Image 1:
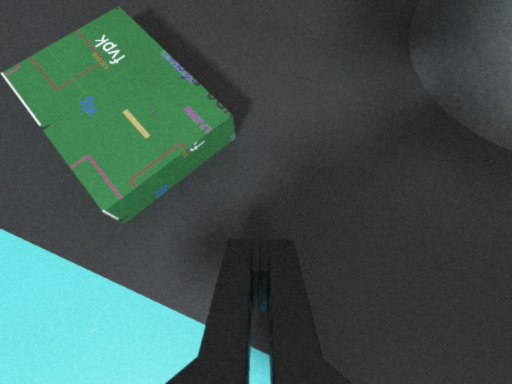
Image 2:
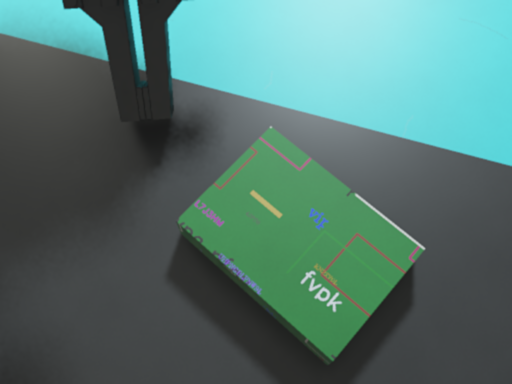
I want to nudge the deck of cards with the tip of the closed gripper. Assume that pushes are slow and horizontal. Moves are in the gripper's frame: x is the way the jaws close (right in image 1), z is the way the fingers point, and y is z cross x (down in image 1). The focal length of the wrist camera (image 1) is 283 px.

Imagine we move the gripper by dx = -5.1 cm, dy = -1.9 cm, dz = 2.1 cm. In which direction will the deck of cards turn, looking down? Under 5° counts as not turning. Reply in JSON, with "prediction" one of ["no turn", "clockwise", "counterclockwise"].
{"prediction": "clockwise"}

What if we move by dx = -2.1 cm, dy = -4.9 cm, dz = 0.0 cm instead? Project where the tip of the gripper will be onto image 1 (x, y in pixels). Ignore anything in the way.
(182, 116)

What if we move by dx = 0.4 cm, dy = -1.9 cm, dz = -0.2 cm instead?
(272, 216)

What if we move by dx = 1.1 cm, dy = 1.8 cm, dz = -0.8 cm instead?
(291, 316)
